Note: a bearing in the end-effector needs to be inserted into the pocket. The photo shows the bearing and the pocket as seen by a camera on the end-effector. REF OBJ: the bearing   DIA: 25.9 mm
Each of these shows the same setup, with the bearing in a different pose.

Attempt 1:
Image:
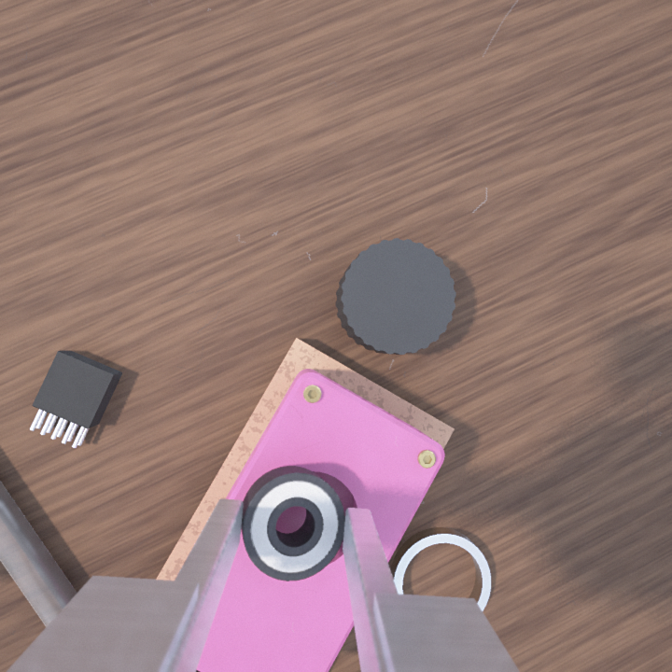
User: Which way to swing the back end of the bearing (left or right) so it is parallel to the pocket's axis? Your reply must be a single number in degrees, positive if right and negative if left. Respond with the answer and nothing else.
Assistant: -9
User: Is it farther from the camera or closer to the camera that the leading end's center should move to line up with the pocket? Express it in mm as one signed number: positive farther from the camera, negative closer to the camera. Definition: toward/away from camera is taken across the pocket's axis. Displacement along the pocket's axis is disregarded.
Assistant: 2.9
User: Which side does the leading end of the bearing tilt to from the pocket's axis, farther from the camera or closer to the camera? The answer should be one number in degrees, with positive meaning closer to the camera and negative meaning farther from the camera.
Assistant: -5
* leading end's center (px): (288, 514)
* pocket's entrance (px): (310, 519)
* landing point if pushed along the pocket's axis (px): (288, 511)
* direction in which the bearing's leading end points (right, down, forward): [-0.25, 0.11, 0.96]

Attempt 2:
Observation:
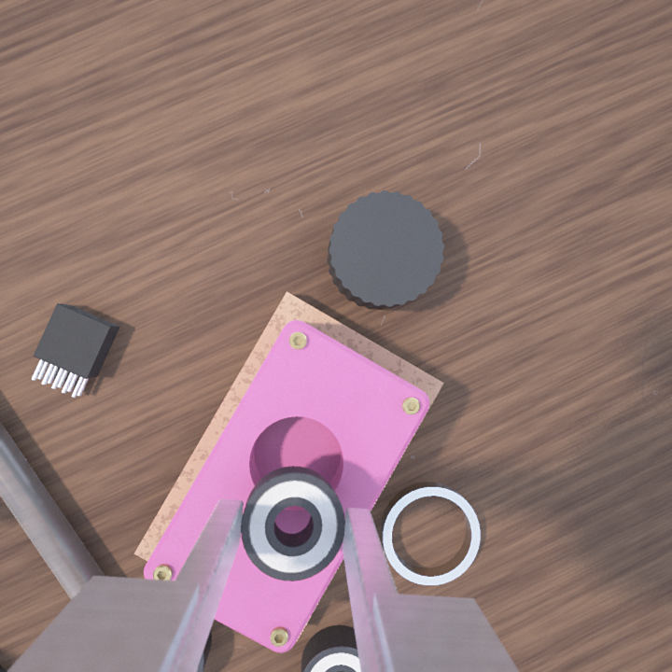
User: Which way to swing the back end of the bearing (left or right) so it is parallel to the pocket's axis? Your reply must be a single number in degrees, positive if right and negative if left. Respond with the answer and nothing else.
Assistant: -3
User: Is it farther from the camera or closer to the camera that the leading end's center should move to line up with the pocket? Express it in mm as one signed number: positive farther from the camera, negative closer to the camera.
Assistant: -12.3
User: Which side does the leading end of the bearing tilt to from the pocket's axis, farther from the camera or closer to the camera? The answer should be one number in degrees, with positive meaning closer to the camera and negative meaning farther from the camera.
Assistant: -8
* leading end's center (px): (292, 514)
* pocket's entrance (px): (296, 463)
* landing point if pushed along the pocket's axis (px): (293, 506)
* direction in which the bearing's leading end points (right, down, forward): [-0.12, 0.12, 0.98]

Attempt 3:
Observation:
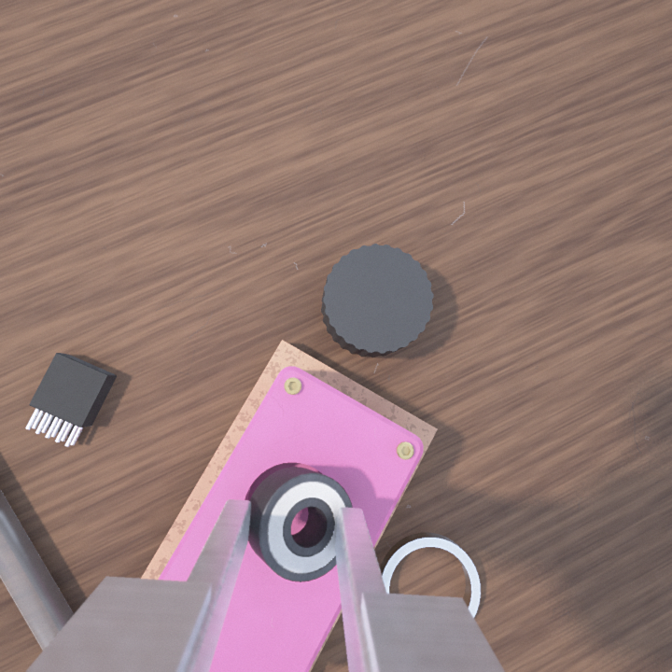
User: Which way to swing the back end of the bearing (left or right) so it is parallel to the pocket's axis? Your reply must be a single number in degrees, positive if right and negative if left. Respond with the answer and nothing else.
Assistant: -24
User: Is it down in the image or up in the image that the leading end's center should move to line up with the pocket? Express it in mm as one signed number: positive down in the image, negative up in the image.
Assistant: 0.1
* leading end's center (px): (291, 515)
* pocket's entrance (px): (291, 511)
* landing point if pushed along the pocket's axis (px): (292, 510)
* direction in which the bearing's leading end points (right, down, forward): [-0.46, 0.10, 0.88]
